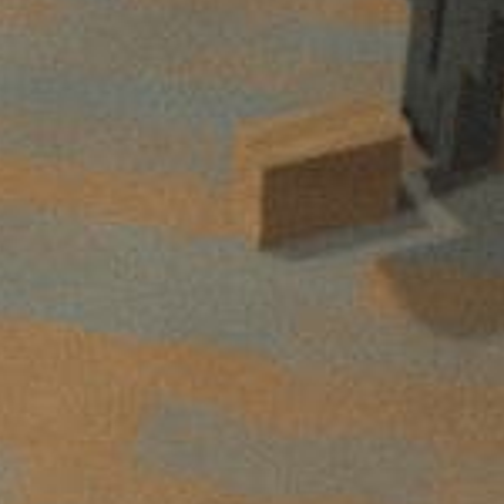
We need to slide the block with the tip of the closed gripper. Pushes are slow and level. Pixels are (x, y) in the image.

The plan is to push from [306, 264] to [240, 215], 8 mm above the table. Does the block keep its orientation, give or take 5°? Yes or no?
No
